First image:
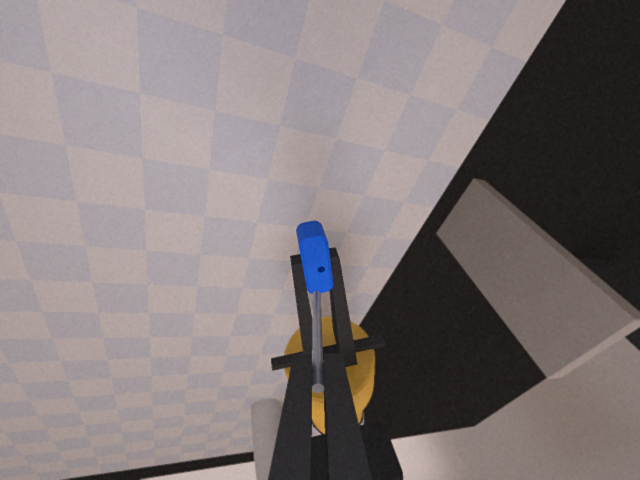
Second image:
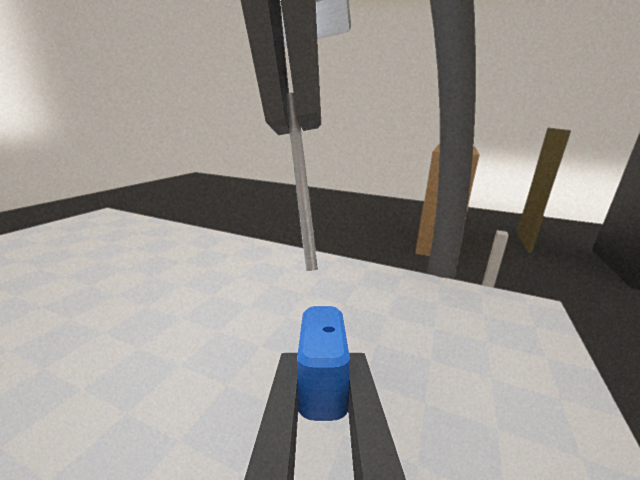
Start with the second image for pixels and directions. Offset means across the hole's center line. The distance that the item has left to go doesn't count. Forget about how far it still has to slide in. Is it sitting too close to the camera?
No
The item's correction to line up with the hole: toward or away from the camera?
Toward
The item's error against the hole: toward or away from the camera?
Away
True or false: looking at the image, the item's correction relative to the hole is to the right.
True
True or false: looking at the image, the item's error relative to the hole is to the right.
False
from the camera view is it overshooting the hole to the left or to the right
to the left
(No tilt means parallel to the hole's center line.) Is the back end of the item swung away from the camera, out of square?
Yes
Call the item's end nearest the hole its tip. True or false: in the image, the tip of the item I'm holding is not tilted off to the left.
True
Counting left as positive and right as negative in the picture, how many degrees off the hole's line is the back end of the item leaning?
7°
